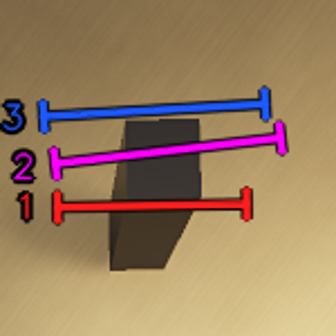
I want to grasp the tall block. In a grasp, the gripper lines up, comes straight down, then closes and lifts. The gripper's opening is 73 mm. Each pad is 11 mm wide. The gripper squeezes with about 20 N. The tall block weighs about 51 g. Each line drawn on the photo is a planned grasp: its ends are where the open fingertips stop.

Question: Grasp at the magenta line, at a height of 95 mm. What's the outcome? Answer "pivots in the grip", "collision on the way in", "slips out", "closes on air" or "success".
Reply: closes on air
